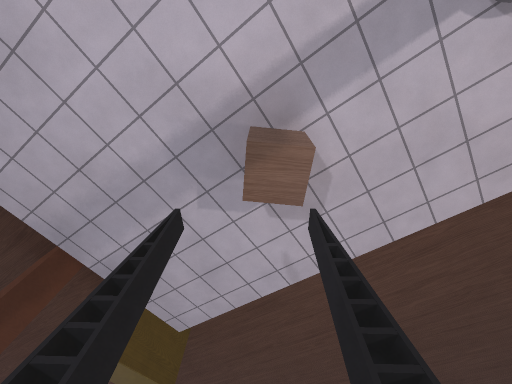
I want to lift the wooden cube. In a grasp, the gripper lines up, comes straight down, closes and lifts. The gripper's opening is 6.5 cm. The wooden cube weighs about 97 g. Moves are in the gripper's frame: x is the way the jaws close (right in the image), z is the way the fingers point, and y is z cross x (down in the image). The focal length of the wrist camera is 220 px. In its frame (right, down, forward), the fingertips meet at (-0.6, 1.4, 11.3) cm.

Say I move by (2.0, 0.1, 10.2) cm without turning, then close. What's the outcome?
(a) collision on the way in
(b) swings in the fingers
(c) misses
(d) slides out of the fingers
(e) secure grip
e

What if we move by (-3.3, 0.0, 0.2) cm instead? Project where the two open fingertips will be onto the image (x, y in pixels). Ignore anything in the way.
(121, 216) and (243, 216)

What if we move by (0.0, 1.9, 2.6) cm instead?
(200, 219) and (299, 219)

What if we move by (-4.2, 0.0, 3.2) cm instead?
(135, 190) and (234, 189)

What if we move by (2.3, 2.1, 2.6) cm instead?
(234, 222) and (334, 222)
